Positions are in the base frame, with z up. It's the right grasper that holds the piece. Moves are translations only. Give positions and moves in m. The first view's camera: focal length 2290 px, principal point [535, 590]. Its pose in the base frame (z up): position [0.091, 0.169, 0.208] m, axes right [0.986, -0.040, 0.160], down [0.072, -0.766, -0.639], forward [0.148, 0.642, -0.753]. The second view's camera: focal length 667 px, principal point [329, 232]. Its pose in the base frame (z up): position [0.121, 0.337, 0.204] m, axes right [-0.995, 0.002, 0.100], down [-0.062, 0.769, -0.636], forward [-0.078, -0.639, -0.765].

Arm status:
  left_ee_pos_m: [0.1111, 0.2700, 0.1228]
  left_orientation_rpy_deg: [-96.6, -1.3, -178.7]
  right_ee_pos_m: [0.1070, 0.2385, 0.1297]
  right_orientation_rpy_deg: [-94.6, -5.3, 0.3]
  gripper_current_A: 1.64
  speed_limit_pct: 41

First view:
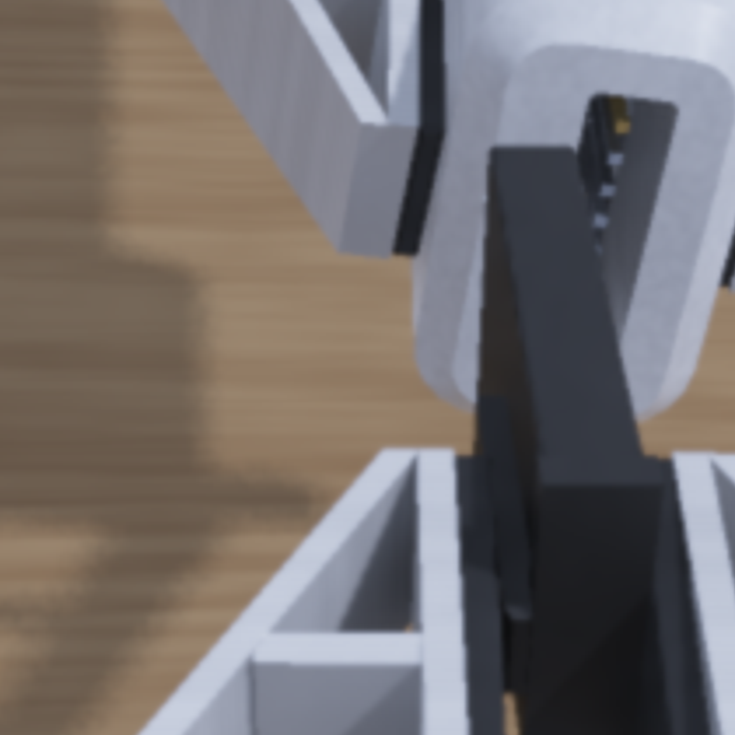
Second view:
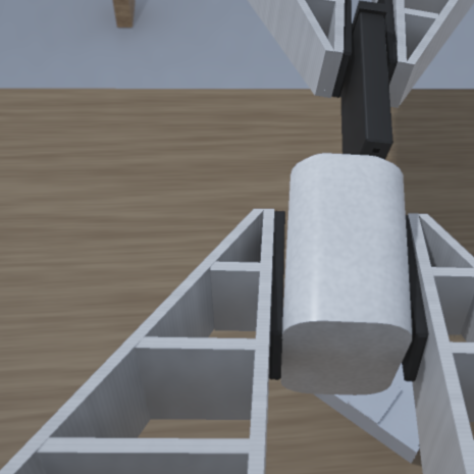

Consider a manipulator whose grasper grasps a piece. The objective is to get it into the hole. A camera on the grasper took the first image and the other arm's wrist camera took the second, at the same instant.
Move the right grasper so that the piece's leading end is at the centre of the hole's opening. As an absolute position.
[0.1118, 0.2441, 0.1289]
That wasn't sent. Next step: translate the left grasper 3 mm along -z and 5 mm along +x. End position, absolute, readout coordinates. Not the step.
[0.1161, 0.2700, 0.1198]
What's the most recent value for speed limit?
41%
